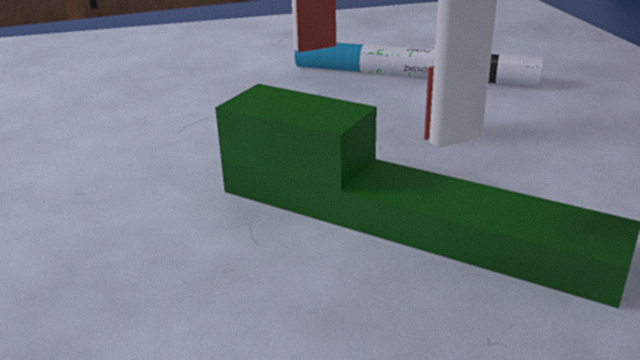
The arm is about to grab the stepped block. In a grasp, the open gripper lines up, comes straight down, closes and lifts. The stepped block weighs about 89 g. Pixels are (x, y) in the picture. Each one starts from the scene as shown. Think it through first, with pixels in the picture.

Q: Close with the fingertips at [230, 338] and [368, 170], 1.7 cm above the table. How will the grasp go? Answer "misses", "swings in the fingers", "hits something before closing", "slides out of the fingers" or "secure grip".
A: Way in: a finger hits the stepped block at [361, 120].
Answer: hits something before closing

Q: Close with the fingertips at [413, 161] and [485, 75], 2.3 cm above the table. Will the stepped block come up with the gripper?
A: Way in: clear.
Between the pads: nothing. They close 0.8 cm short of it.
Answer: No

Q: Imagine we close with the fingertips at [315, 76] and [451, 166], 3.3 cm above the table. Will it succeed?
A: Way in: clear.
The fingers overlap it by 0.4 cm from their tips.
They meet a corner or a slope.
That's too steep for friction to hold.
Answer: No
